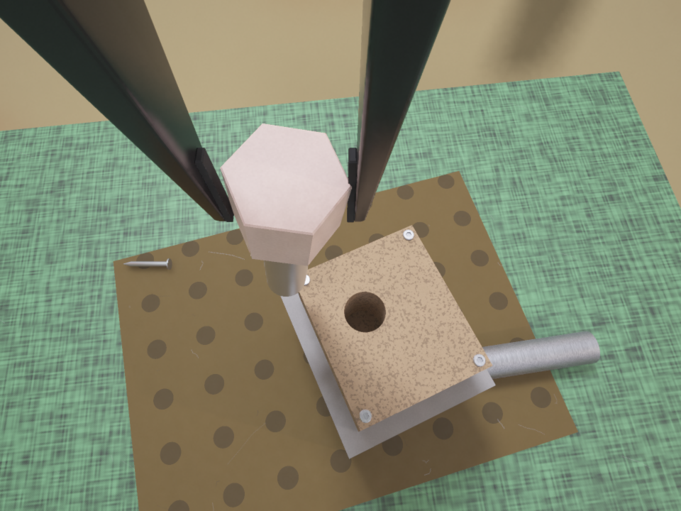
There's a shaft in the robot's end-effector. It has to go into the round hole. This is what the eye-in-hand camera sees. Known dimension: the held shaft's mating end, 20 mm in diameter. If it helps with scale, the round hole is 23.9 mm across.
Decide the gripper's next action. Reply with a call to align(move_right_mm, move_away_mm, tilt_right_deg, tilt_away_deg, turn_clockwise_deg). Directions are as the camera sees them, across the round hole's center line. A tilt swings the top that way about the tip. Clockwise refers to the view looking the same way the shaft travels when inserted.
align(39.6, -14.7, -7, 5, 0)
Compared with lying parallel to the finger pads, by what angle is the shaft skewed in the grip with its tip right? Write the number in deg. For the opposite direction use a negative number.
-7
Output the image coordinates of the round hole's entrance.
(364, 311)
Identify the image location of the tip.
(286, 277)
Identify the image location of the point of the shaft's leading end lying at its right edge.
(305, 275)
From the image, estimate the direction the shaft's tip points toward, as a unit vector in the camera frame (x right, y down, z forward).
[-0.12, 0.30, 0.95]
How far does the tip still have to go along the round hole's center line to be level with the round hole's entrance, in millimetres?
Unclear when looking along the axis: probably 27 to 54 mm. A look from the side would help.
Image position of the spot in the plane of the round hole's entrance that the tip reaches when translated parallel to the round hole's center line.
(293, 296)
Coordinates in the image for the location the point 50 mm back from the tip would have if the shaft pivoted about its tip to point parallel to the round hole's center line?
(270, 237)
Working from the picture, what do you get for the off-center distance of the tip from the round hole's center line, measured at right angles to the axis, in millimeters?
42.2 mm
